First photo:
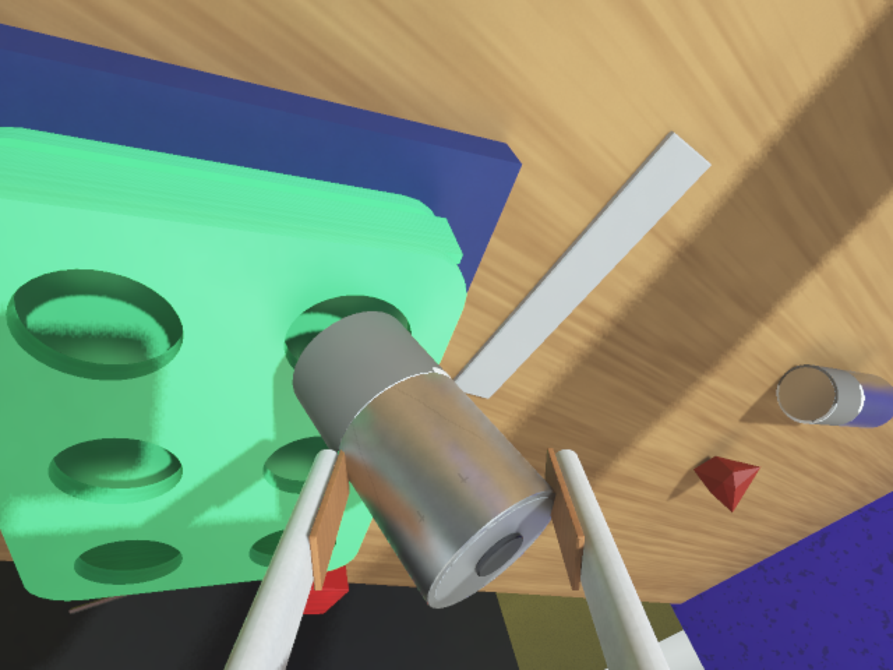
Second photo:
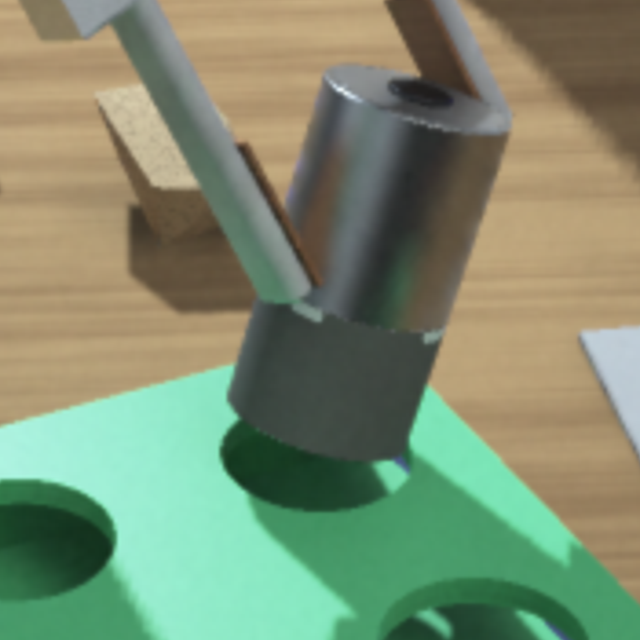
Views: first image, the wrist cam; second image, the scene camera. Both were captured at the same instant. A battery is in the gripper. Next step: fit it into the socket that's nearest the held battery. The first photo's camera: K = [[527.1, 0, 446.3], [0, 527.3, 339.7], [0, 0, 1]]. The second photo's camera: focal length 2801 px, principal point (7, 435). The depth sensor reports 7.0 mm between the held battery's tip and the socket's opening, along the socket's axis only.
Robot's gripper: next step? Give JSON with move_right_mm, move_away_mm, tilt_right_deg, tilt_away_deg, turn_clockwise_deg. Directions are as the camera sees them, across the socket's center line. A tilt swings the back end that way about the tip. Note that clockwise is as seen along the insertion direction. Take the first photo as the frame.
{"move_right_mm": 0.3, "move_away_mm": 0.1, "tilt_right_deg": -21, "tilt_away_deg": -1, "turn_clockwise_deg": 0}
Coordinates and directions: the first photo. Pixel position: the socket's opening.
(349, 344)
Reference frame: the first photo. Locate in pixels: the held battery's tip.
(351, 362)
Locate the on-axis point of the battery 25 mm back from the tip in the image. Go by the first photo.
(401, 427)
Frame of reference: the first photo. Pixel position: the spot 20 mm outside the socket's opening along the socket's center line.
(359, 400)
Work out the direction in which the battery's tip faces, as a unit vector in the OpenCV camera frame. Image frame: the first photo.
[-0.57, -0.59, 0.57]
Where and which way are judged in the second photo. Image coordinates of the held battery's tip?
(315, 422)
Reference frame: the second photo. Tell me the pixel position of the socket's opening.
(316, 453)
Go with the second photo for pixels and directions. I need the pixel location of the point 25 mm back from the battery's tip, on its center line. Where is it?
(356, 292)
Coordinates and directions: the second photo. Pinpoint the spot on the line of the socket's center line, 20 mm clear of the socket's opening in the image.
(320, 360)
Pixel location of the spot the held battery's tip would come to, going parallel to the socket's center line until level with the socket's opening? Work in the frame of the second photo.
(314, 453)
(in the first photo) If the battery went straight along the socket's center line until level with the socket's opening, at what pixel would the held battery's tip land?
(348, 344)
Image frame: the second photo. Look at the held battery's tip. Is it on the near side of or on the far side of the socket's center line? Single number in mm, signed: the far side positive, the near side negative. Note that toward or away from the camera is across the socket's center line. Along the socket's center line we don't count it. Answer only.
-0.1
